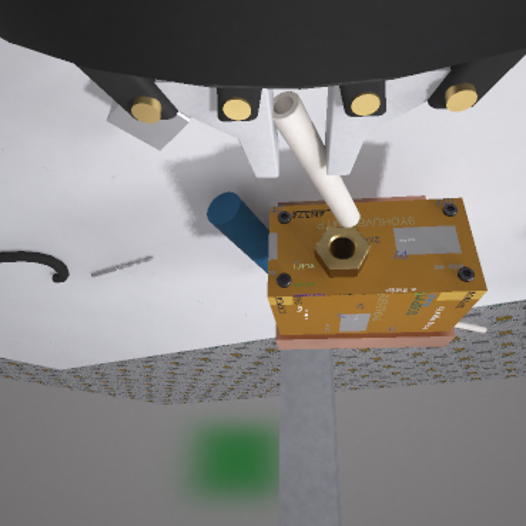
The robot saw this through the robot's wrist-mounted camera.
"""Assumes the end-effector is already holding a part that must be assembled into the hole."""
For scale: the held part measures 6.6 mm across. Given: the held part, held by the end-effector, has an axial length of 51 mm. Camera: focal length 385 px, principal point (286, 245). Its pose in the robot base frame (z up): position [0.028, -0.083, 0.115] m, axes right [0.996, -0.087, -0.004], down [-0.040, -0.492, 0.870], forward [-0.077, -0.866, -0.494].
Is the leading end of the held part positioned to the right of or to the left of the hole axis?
Right
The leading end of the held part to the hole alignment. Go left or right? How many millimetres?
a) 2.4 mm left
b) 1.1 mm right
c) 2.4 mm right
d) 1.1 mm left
d
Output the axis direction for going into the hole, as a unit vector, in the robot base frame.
[0.00, -1.00, 0.00]
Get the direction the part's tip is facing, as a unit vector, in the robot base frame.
[0.30, -0.95, -0.12]
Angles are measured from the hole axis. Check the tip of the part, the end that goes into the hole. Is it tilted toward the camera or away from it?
Away from it
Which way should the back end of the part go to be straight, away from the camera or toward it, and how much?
Away from the camera, 10 degrees.
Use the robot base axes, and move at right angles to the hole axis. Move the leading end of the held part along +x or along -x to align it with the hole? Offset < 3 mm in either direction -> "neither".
neither
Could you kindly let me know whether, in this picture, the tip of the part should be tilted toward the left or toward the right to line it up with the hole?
The tip should be tilted toward the left.
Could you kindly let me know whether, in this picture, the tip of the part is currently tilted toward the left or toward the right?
The tip is tilted toward the right.
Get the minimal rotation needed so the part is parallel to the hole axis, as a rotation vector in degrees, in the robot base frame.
[-7, 0, -17]
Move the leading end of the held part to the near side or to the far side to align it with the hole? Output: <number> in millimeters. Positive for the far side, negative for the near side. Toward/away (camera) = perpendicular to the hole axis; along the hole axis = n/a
-3.6
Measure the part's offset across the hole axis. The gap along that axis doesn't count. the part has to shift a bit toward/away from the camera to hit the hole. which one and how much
toward, 3.6 mm
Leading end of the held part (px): (348, 217)
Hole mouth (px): (342, 246)
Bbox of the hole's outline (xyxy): [329, 235, 355, 257]
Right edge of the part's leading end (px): (359, 216)
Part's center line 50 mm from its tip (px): (285, 107)
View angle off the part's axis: 28°
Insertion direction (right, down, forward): [0.09, 0.49, 0.87]
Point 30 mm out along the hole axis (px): (347, 189)
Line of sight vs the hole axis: 29°
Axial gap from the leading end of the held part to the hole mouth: 11.8 mm
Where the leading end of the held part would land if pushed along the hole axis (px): (346, 237)
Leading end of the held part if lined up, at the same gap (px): (344, 227)
